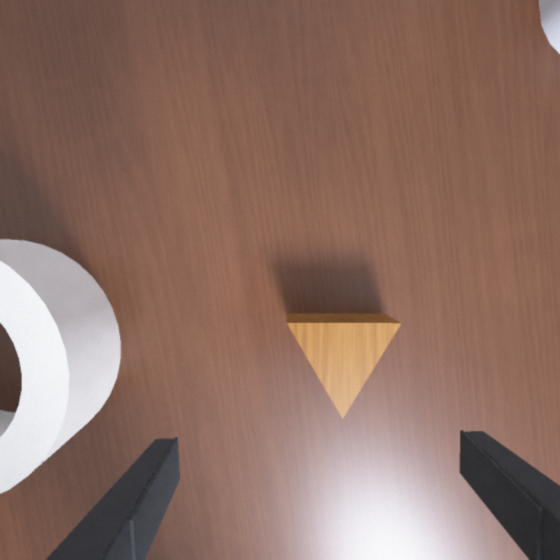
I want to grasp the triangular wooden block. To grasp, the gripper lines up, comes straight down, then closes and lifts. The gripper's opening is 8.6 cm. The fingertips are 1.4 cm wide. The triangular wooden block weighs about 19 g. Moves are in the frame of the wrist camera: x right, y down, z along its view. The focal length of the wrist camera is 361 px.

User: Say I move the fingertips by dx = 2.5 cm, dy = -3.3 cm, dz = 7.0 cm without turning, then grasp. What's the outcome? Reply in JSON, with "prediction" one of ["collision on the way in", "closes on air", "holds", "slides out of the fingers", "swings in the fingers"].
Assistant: {"prediction": "holds"}
